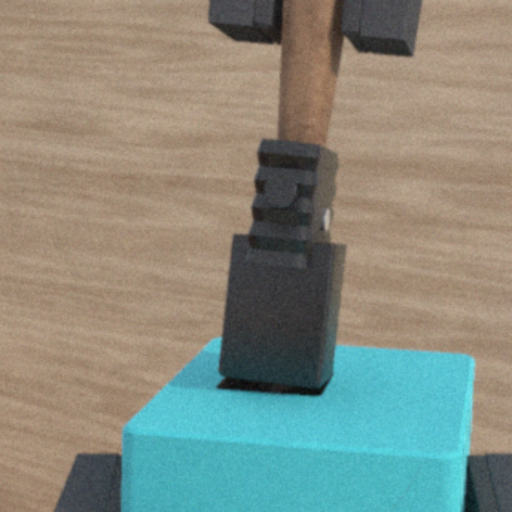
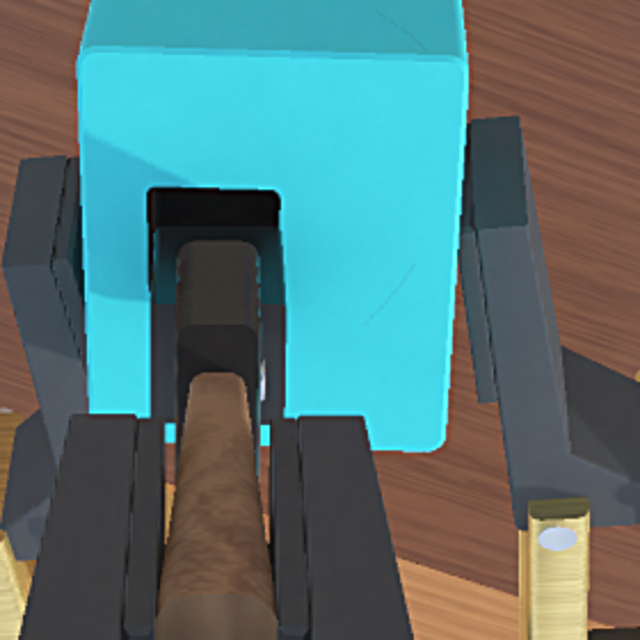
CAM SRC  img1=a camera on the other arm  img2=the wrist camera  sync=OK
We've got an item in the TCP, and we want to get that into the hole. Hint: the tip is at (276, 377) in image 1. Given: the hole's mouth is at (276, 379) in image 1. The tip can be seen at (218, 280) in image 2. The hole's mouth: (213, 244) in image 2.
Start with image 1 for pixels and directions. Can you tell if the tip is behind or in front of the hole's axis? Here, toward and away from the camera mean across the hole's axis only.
in front

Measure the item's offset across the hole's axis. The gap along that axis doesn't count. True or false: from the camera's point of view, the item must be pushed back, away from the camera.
True

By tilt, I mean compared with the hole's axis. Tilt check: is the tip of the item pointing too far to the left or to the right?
left

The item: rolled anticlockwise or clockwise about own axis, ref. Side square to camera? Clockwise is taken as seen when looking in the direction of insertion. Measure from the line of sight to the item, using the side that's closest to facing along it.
clockwise

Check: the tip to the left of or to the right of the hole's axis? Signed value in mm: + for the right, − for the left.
0.0

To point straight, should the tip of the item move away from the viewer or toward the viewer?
away

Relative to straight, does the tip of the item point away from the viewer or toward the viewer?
toward

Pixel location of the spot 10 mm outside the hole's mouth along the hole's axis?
(279, 302)

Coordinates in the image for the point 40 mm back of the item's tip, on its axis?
(311, 55)

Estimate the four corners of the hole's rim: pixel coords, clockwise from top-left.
(237, 364), (333, 371), (319, 396), (215, 388)

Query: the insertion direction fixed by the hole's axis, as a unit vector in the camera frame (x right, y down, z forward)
[-0.04, 0.99, 0.16]

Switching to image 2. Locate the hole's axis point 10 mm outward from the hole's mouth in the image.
(207, 302)

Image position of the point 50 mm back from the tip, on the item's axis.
(216, 570)

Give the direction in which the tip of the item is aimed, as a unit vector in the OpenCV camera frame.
[0.00, -0.34, 0.94]

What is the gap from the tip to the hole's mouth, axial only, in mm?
1.3 mm

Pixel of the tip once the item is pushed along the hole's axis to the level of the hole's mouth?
(218, 273)

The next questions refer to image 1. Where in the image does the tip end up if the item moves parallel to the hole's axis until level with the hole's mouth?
(276, 387)
